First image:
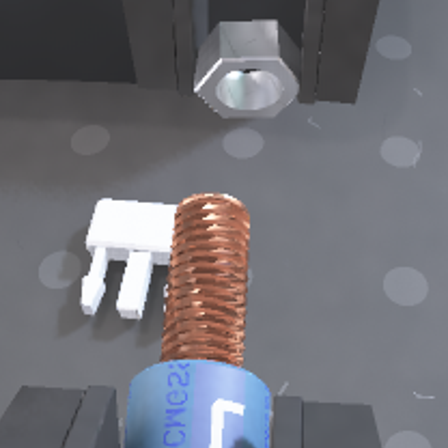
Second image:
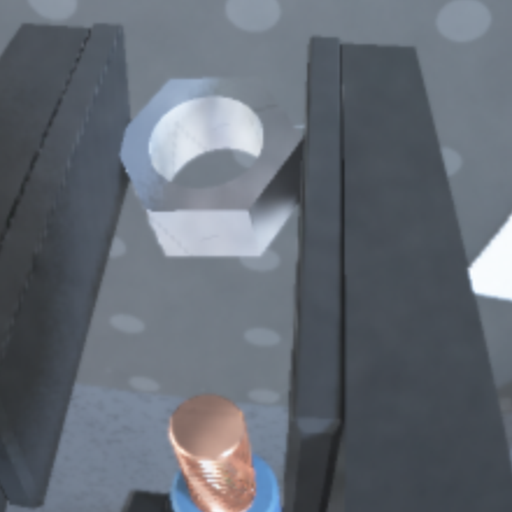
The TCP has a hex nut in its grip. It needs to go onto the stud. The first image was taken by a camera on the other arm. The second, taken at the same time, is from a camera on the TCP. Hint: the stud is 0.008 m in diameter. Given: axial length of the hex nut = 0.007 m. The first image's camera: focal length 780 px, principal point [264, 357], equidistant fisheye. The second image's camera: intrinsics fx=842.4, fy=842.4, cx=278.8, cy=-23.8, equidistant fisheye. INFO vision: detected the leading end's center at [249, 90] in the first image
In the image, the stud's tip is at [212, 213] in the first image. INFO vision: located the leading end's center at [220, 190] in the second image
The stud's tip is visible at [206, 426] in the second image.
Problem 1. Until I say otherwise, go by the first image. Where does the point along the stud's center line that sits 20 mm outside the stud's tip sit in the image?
[223, 79]

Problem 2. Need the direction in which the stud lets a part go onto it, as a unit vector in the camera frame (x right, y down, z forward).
[-0.03, 0.90, -0.43]

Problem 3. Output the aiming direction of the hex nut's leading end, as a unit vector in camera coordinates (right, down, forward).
[0.05, 0.94, -0.33]

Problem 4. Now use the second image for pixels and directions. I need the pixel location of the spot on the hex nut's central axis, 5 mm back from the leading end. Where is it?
[209, 154]

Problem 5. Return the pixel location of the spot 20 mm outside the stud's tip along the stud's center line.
[182, 325]

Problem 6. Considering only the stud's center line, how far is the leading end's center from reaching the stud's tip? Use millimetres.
27 mm

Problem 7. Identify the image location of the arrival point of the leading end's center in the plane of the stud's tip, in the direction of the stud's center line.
[242, 354]

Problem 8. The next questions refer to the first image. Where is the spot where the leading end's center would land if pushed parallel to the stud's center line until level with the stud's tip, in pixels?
[240, 260]

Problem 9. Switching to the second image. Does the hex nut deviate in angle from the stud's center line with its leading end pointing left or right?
right

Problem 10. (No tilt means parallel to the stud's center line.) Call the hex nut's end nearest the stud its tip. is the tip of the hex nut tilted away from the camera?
yes

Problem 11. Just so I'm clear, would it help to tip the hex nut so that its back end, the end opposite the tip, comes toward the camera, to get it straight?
No

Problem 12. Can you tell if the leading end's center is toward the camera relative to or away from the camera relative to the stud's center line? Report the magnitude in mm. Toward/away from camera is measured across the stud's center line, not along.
8 mm away

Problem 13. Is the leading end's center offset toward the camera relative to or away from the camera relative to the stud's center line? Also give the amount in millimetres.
8 mm away
